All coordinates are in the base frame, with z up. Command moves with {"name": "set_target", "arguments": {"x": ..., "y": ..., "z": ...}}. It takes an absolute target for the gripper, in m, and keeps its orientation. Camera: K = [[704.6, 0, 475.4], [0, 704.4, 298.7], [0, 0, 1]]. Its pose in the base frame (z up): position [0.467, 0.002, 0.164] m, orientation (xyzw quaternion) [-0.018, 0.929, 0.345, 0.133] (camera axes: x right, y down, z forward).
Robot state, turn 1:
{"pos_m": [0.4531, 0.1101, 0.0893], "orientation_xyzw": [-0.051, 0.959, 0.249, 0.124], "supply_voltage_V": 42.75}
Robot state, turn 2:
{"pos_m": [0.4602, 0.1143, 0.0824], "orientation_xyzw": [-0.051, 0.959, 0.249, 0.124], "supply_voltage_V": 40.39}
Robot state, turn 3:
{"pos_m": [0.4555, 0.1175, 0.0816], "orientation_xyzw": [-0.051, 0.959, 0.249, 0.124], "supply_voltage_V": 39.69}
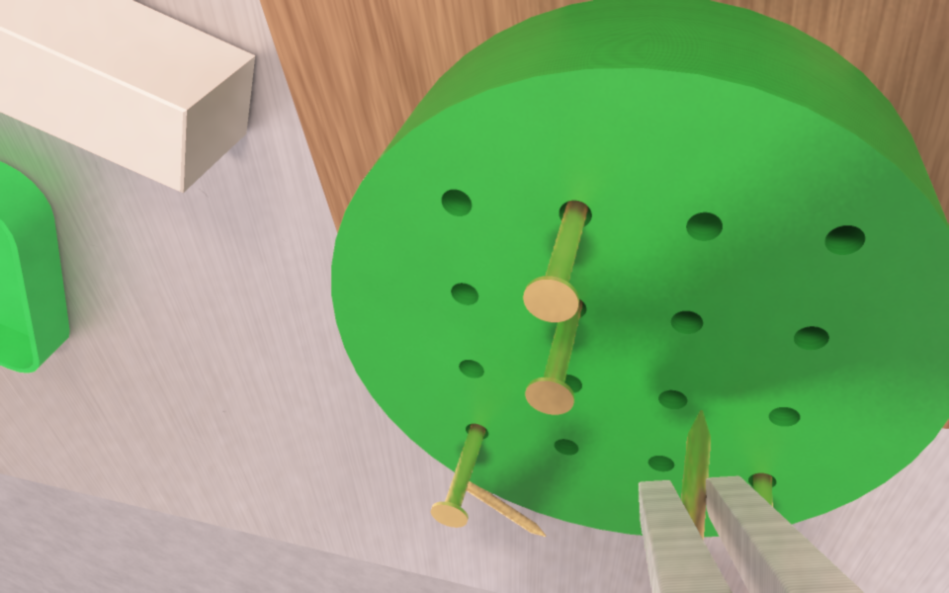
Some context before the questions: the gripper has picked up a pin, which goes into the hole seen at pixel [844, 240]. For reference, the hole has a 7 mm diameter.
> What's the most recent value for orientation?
[-0.051, 0.959, 0.249, 0.124]
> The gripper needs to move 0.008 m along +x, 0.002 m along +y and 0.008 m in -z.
{"name": "set_target", "arguments": {"x": 0.4635, "y": 0.1195, "z": 0.0736}}
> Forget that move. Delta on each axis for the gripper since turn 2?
[-0.0047, 0.0032, -0.0008]
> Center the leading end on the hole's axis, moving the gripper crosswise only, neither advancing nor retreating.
{"name": "set_target", "arguments": {"x": 0.4341, "y": 0.0850, "z": 0.0816}}
